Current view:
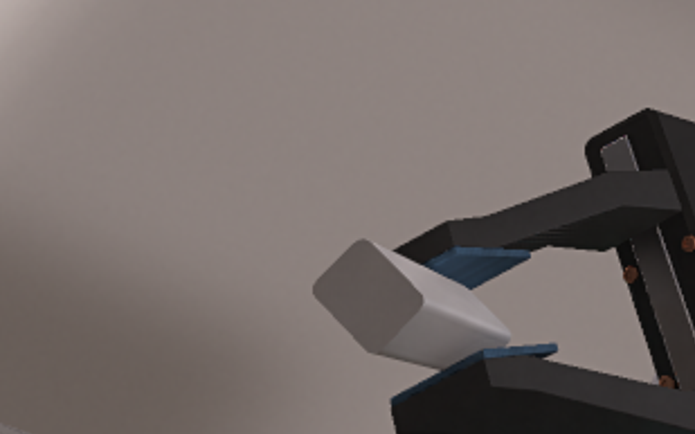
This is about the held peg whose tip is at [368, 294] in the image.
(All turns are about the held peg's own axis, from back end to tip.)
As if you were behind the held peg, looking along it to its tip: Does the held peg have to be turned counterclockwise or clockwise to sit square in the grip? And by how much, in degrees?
counterclockwise, 26.6 degrees

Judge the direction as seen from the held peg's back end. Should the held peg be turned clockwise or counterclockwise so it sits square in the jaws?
counterclockwise

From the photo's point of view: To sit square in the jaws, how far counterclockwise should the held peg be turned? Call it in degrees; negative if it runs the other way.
-26.6

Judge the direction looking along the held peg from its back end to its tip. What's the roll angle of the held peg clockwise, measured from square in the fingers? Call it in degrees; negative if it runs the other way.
26.6
